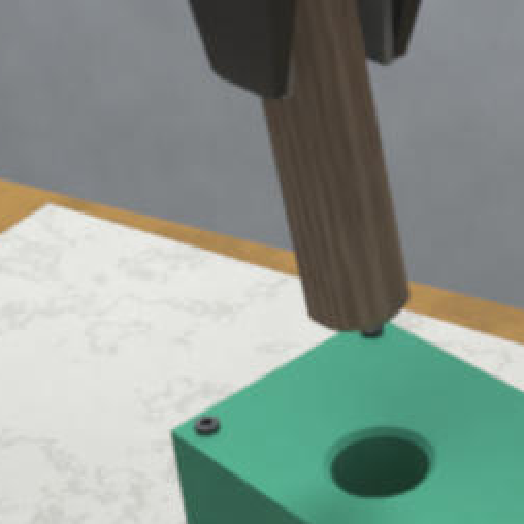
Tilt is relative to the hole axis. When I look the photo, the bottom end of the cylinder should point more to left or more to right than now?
left

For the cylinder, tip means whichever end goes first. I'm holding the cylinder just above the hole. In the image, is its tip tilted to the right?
Yes

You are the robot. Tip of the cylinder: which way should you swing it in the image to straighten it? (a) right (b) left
b

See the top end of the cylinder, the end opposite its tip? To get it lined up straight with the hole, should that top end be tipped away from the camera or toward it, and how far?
Toward the camera, 7 degrees.

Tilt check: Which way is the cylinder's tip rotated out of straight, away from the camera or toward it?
The tip is rotated 7° toward the camera.

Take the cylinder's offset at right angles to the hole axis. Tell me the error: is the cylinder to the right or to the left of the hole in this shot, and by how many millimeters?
To the left, 1 millimeter

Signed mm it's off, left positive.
1 mm

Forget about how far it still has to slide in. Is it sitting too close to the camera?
No
